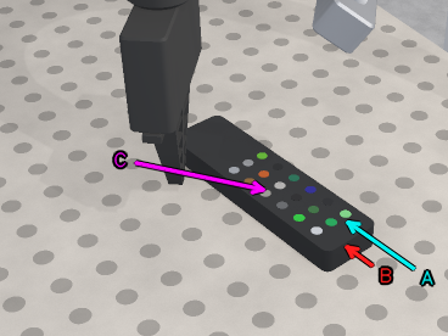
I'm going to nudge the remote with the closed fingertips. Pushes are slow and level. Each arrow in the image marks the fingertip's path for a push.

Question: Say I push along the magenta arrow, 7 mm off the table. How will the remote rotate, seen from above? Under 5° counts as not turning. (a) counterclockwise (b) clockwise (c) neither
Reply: b
